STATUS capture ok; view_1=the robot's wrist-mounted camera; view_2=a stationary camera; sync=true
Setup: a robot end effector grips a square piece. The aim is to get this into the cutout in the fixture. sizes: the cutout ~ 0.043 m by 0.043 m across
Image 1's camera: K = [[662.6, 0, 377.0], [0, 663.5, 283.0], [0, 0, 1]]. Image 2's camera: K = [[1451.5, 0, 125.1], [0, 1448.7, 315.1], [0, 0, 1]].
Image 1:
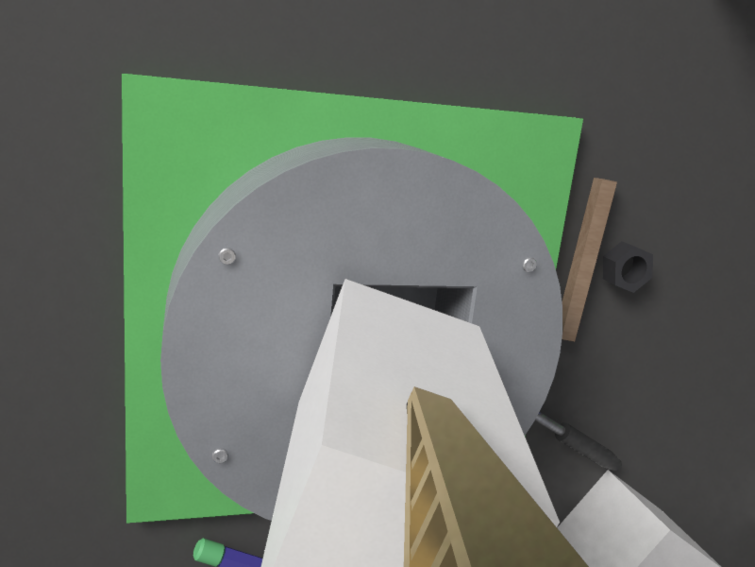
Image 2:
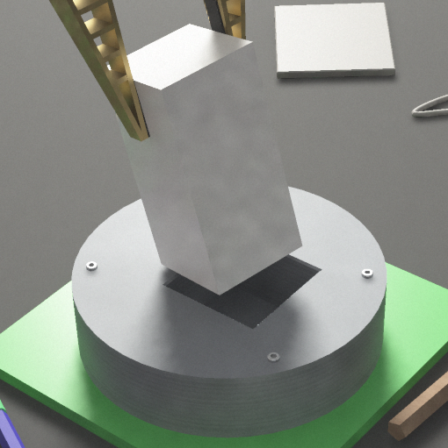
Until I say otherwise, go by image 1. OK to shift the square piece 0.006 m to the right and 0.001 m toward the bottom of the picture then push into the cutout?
No. Tilt the square piece's rear end 14.7° to the right, pivoting on its tip. Roll it 14.7° anticlockwise, as seen from its rear end. Then make that move, and push it straight in.

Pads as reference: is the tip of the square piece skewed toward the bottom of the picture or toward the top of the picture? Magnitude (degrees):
0.0°
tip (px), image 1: [387, 364]
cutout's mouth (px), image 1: [399, 355]
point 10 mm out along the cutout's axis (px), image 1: [409, 369]
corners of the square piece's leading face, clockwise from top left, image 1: [345, 278], [479, 326], [426, 443], [299, 401]
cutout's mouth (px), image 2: [242, 277]
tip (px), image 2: [230, 255]
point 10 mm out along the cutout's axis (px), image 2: [242, 257]
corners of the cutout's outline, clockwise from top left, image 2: [165, 284], [233, 230], [319, 269], [252, 327]
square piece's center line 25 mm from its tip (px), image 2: [215, 200]
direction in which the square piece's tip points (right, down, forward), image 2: [0.27, 0.82, 0.50]
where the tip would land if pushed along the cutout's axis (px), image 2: [231, 270]
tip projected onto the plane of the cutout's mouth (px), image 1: [380, 354]

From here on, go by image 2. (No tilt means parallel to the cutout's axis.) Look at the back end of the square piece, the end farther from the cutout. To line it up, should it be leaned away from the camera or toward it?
Toward it

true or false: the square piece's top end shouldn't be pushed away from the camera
true

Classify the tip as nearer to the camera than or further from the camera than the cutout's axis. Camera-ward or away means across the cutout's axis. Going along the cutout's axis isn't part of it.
further

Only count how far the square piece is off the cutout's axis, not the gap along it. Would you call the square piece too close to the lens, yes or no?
No
